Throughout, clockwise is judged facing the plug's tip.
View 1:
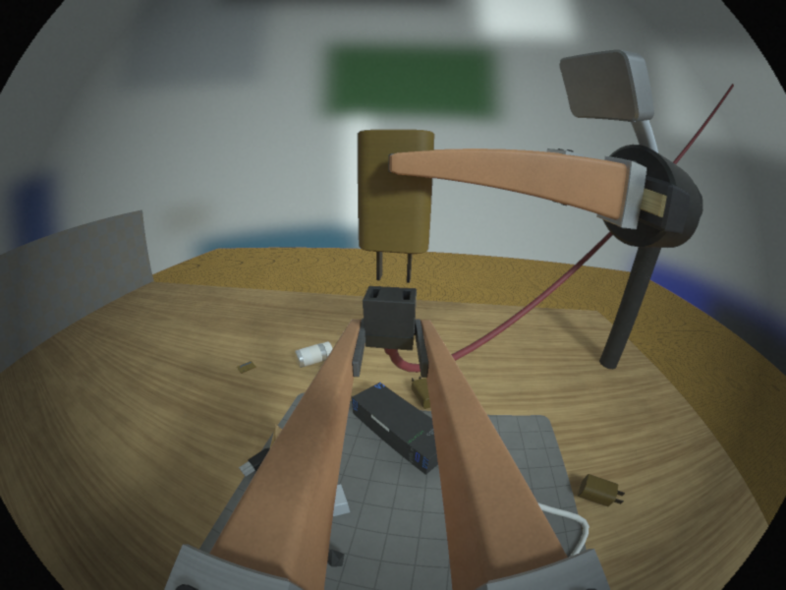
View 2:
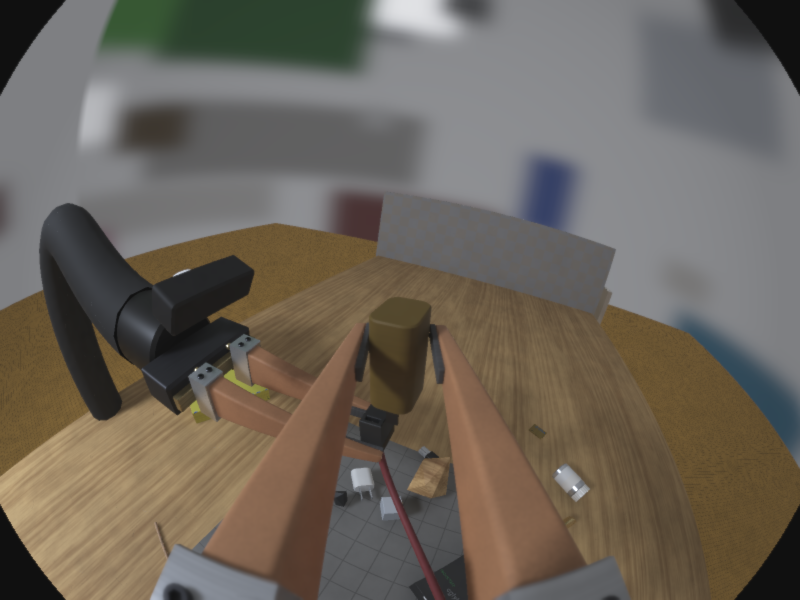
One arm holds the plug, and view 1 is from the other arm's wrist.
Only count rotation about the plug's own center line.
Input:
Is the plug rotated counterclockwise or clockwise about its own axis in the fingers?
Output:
counterclockwise

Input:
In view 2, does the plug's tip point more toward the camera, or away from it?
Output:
away
